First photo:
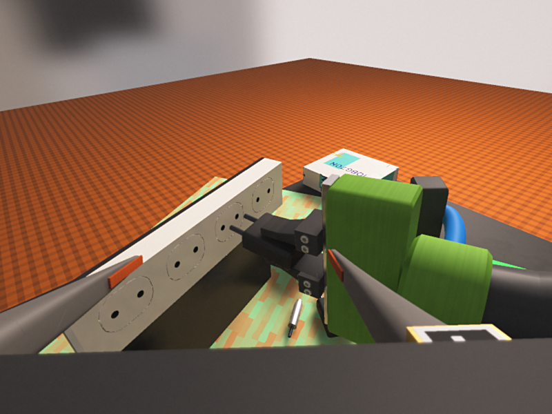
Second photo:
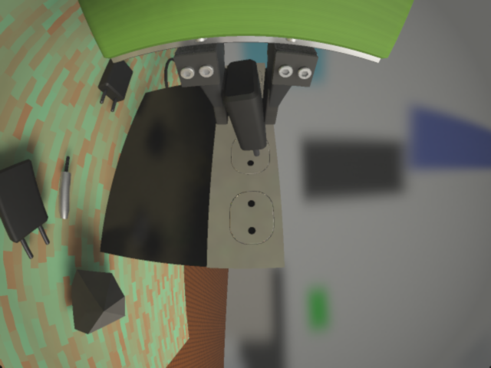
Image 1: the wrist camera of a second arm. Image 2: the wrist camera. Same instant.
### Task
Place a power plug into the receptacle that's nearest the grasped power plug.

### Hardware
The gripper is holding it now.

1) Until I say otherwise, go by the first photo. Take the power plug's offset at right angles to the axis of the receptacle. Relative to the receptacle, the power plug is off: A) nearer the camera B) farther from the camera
A
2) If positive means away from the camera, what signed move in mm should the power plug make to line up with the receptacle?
+5 mm
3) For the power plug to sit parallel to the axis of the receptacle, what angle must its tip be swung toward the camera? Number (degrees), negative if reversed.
-3.7
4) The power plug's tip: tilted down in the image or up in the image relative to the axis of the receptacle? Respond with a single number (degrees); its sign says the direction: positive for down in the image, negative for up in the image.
-4.1
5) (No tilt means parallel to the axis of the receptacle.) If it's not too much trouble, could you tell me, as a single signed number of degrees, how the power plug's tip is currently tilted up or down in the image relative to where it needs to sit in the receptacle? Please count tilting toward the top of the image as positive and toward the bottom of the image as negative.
+4.1°
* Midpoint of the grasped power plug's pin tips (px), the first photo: (237, 221)
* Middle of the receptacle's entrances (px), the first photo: (230, 221)
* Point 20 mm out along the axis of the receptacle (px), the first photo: (248, 229)
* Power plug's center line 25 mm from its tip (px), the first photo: (262, 232)
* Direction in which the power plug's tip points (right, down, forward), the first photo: [-0.84, -0.35, 0.41]
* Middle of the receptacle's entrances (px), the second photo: (250, 152)
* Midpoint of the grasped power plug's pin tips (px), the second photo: (256, 143)
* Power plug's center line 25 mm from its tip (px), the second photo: (251, 121)
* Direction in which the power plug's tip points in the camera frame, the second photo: [0.18, 0.40, 0.90]
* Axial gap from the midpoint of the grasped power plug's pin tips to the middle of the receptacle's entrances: 10 mm
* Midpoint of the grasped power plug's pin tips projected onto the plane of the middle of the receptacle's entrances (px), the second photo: (256, 151)
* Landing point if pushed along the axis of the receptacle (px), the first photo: (228, 217)
